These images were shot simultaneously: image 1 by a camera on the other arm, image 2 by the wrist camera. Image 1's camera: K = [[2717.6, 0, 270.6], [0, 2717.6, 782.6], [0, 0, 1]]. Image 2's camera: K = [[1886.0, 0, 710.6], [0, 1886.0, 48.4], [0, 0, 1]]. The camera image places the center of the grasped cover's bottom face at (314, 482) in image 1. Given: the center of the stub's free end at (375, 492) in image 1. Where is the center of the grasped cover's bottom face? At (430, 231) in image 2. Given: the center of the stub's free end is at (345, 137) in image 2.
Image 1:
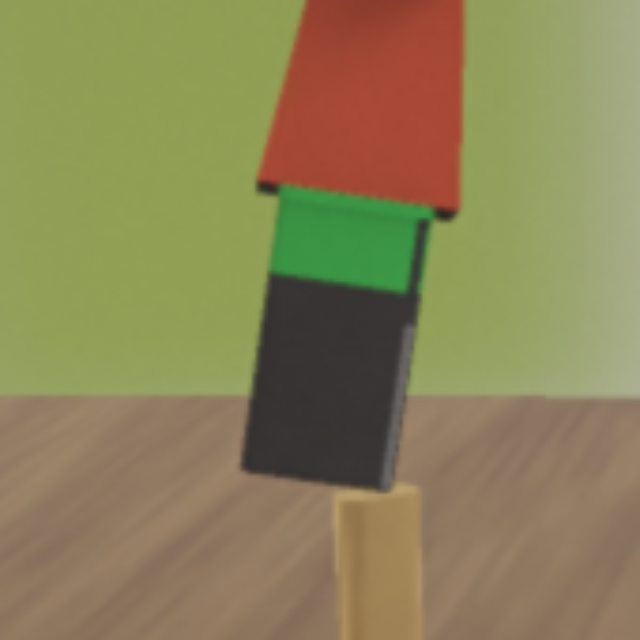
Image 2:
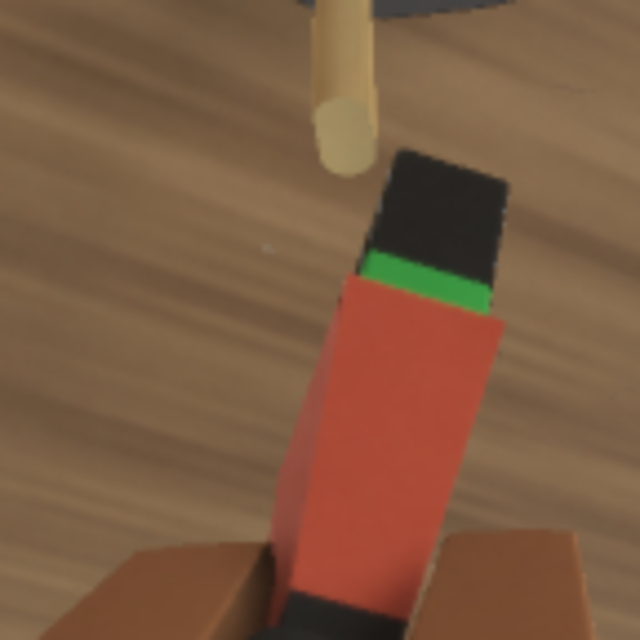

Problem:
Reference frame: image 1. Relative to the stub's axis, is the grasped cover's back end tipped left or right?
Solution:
Right

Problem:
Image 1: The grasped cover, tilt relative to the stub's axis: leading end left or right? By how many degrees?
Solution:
Left, 11°
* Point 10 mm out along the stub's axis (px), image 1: (371, 369)
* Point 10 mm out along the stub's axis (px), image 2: (346, 233)

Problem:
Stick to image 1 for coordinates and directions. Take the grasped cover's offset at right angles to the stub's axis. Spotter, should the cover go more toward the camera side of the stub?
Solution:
No

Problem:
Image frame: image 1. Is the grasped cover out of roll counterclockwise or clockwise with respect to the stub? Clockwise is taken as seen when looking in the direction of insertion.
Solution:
Clockwise
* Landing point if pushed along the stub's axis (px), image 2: (429, 206)

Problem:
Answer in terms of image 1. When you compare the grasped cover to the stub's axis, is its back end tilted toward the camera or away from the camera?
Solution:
Away
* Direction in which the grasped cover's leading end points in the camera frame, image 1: [-0.15, 0.98, 0.11]
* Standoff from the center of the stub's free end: 2.7 mm
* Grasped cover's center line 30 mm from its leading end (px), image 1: (372, 93)
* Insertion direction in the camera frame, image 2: [-0.16, -0.61, 0.78]
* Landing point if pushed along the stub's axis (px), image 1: (315, 517)
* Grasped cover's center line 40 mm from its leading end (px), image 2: (343, 593)

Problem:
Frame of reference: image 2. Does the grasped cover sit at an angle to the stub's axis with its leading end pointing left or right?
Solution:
Right

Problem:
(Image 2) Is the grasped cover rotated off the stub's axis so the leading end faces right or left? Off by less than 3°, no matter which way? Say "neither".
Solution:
Right

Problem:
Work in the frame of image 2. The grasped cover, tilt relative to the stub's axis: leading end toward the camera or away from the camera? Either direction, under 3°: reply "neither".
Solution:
Away

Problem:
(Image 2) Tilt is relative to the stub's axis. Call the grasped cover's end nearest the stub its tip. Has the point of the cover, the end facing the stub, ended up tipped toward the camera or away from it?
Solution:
Away from it
